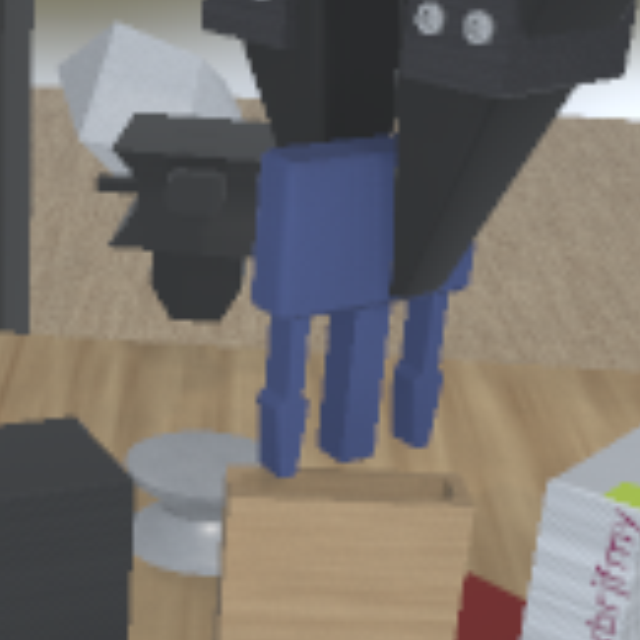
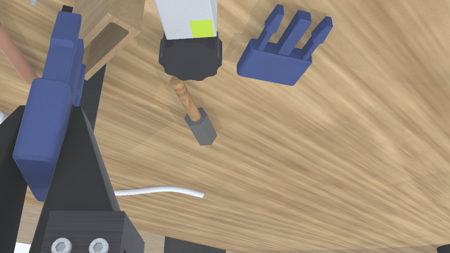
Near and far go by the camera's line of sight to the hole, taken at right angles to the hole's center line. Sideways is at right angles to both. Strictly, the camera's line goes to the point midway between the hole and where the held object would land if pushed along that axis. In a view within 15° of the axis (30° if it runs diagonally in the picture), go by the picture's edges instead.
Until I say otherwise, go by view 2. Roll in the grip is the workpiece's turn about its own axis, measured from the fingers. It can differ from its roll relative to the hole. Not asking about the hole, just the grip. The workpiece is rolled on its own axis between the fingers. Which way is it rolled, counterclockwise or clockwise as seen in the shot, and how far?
Clockwise, 13.1°
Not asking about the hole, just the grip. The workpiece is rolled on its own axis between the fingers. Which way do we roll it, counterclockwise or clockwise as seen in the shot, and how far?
Counterclockwise, 13.1°
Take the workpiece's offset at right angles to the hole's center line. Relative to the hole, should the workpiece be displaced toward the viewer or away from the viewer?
Away from the viewer
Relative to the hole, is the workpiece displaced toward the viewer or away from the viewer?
Toward the viewer
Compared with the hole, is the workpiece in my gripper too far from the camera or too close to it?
It's too close to the camera.
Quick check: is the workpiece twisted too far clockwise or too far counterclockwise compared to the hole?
counterclockwise
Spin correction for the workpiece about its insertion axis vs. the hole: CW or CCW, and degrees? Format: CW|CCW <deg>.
CW 29.3
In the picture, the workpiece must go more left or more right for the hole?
More right
